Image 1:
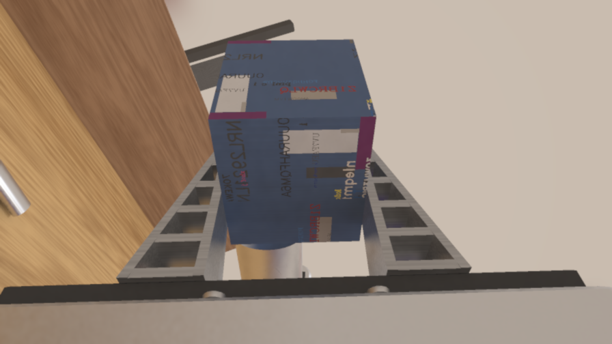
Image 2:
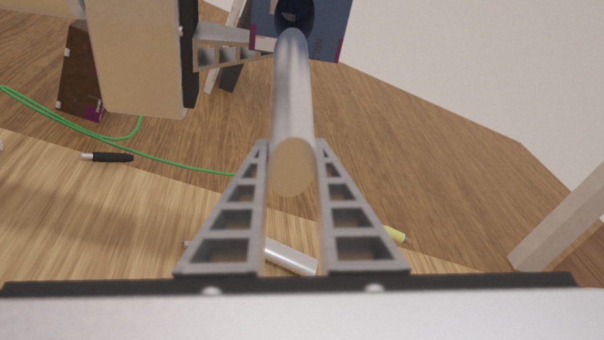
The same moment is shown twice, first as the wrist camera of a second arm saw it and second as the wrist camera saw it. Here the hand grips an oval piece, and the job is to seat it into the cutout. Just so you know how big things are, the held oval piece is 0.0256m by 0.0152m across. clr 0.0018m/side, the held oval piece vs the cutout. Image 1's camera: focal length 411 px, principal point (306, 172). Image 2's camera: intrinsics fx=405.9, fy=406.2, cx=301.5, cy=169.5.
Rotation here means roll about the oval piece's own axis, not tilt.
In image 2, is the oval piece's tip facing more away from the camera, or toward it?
away
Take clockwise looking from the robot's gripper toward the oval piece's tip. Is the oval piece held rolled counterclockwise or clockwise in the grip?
clockwise
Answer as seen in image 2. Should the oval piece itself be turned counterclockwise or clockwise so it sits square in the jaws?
counterclockwise
